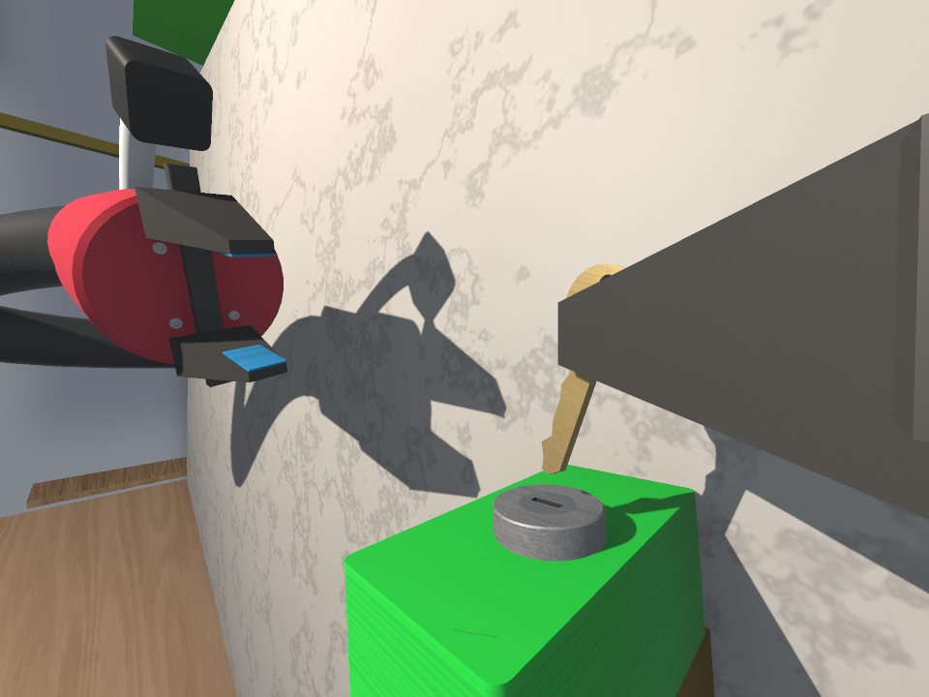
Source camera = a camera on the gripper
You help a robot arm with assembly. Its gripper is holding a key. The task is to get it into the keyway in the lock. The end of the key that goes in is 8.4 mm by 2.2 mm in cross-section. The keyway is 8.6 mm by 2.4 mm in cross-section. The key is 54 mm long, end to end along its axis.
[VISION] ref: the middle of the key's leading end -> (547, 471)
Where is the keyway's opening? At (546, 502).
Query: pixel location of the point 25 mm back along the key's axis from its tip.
(577, 383)

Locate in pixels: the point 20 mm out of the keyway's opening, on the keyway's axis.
(542, 424)

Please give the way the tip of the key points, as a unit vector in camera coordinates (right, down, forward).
[-0.24, 0.94, 0.24]

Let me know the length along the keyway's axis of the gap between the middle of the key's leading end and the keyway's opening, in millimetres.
7.6 mm

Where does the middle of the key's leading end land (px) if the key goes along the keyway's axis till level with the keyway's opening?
(549, 500)

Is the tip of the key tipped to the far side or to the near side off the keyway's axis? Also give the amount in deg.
Far side, 12.4 degrees

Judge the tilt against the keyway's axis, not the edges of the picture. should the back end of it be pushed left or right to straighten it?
left

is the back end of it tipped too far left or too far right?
right

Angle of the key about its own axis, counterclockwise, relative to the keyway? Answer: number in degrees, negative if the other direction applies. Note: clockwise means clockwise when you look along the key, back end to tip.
-12.8

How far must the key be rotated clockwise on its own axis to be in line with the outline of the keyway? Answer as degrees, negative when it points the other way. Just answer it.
-12.8

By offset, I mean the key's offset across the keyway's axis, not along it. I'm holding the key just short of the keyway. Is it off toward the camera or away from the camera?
It's off away from the camera.

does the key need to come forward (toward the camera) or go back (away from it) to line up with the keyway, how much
forward, 1.5 mm
